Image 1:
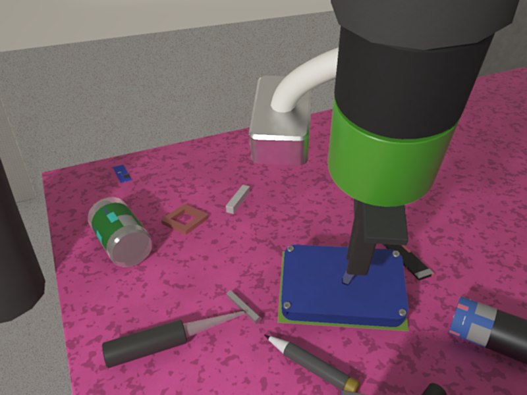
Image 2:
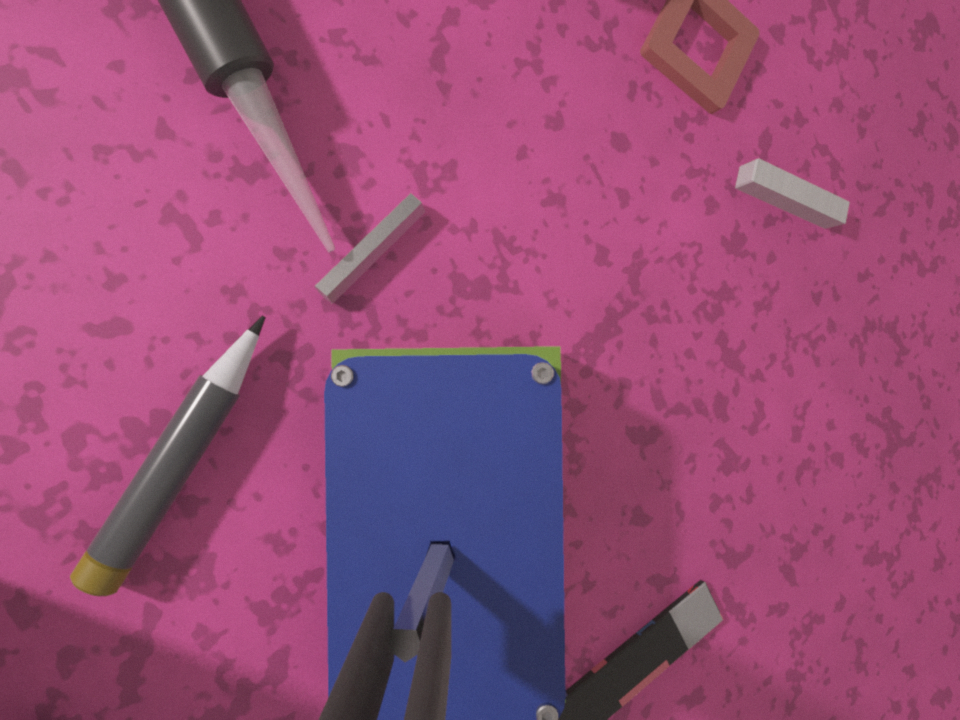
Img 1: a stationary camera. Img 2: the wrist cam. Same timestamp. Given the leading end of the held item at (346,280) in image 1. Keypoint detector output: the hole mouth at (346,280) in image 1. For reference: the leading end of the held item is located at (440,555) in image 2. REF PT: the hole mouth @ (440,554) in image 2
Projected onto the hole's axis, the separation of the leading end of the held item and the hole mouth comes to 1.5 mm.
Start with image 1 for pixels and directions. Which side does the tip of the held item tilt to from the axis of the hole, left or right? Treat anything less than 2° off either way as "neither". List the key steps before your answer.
Tip at (346,280)
10 mm back along its center line: (348,275)
If it were straight, that would be at (347,274)
The difference has a component of 1.3 px right
At about 1.19 px/mm, that's 1.3 / 1.19 = 1.1 mm
Its back end leans asin(1.1 / 10) = 6° that way, so its tip points left
=> Left
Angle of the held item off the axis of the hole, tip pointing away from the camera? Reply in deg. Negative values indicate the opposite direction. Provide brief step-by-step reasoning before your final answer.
Tip at (346,280)
10 mm back along its center line: (348,275)
If it were straight, that would be at (347,274)
The difference has a component of 0.8 px closer to the camera
At about 1.02 px/mm, that's 0.8 / 1.02 = 0.8 mm
Its back end leans asin(0.8 / 10) = 5° that way, so its tip points farther from the camera
=> 5
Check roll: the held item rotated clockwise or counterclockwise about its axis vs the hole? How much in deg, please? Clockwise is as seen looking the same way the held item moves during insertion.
Clockwise, 1°
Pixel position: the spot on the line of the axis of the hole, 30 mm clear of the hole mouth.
(350,264)
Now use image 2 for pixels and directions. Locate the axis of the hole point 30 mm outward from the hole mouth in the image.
(431,597)
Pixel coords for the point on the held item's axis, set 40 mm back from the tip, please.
(407,636)
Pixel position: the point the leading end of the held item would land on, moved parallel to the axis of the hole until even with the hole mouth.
(440,554)
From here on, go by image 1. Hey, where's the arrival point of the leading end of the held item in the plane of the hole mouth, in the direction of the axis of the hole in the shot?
(346,280)
